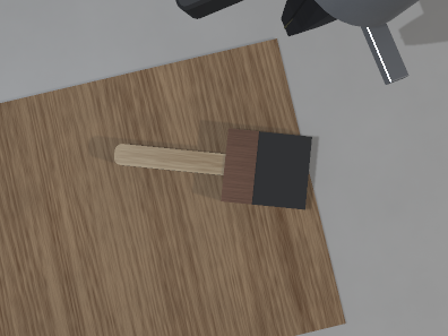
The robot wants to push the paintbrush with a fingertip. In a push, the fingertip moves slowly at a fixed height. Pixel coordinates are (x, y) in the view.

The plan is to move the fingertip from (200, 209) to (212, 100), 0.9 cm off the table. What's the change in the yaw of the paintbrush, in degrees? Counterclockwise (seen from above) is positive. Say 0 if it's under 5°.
-49
